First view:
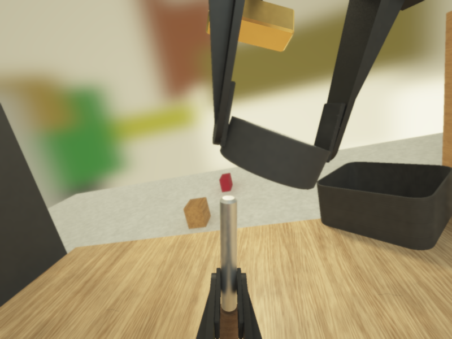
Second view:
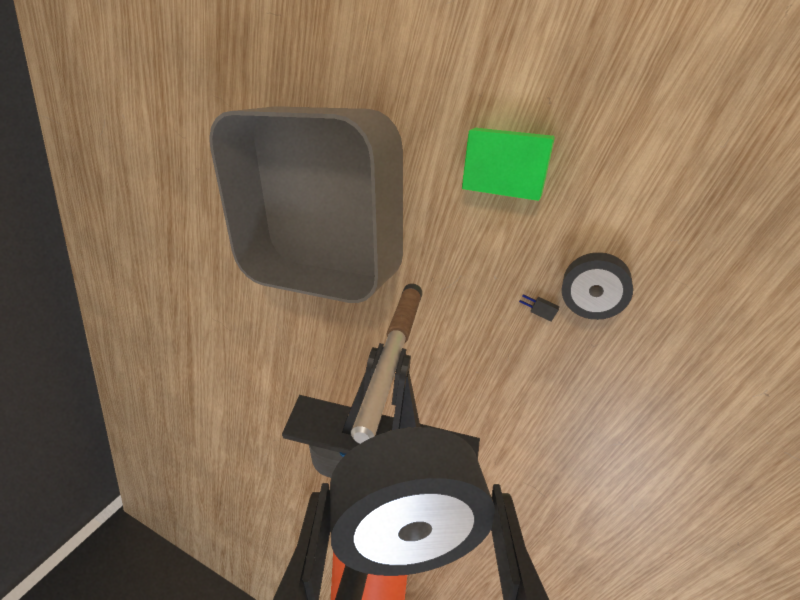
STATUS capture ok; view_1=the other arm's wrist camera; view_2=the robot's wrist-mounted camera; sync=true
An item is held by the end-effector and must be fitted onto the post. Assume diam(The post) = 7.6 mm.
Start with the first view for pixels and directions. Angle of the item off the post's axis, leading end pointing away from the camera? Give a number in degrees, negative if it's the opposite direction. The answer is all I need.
-2
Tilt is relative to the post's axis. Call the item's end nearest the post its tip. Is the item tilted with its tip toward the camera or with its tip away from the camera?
It's tilted 2° with its tip toward the camera.
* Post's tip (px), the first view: (228, 197)
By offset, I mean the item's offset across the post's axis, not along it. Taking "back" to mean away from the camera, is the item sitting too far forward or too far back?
too far back
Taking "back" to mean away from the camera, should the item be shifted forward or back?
forward
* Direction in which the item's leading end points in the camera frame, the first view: [-0.33, 0.91, 0.24]
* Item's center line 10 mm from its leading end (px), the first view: (274, 146)
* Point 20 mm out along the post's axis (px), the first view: (228, 151)
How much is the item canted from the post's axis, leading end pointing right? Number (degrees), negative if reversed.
-20
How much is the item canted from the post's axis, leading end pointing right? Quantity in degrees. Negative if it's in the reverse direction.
-20
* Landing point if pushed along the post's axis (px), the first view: (264, 195)
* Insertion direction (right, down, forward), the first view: [0.01, 0.97, 0.26]
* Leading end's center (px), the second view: (405, 477)
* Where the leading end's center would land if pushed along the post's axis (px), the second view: (412, 443)
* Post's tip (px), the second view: (361, 438)
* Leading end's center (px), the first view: (265, 168)
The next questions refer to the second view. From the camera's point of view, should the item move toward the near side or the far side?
Toward the far side.
